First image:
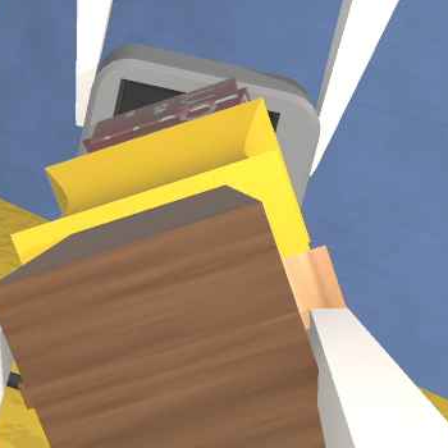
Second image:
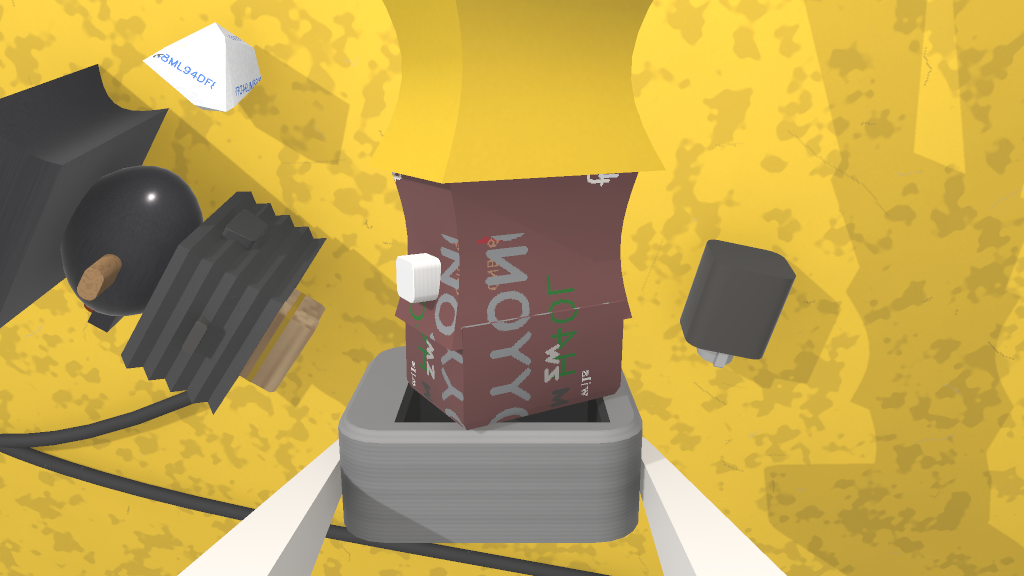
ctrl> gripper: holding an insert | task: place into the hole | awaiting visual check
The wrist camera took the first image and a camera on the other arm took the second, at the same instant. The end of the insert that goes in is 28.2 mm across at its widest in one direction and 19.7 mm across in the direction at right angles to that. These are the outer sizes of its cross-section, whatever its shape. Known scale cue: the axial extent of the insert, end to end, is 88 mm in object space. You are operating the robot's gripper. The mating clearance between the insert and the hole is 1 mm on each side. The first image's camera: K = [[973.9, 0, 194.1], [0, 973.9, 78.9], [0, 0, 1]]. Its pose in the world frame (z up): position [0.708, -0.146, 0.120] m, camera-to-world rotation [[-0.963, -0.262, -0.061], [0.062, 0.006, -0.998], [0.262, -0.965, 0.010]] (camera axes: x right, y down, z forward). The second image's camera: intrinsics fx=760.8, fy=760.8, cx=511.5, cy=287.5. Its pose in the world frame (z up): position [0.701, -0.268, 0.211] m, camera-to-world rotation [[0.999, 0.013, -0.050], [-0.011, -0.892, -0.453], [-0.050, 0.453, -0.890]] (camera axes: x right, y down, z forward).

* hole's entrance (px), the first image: (187, 152)
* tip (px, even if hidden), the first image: (182, 143)
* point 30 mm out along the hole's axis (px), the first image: (187, 203)
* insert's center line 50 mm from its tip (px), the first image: (176, 238)
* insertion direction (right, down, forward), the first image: [0.00, -0.21, 0.98]
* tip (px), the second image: (512, 390)
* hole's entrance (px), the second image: (503, 392)
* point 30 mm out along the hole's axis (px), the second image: (502, 209)
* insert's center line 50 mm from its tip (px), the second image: (515, 67)
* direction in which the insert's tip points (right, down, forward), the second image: [-0.01, 0.97, 0.25]
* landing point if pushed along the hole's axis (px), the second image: (512, 396)
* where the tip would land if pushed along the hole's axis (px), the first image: (182, 142)
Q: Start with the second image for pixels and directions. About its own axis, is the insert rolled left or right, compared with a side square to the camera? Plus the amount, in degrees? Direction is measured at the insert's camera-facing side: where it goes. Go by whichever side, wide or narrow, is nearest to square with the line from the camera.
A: right, 32°
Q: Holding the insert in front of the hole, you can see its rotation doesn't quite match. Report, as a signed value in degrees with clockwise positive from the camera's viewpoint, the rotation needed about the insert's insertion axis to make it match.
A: +31 degrees
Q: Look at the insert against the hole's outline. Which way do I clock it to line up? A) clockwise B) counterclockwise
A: A
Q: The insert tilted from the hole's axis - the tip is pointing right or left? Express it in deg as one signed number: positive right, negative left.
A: 0
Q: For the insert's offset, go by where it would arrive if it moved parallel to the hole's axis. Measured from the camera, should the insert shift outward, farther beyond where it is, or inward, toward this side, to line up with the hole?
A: Outward
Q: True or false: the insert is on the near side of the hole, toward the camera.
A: True
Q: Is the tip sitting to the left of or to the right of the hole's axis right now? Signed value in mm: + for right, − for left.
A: +1.5
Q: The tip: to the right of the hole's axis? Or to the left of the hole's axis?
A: right
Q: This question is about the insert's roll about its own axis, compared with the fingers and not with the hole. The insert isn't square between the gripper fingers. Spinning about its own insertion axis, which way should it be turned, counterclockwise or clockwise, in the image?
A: clockwise
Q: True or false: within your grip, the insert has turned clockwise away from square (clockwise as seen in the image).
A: False
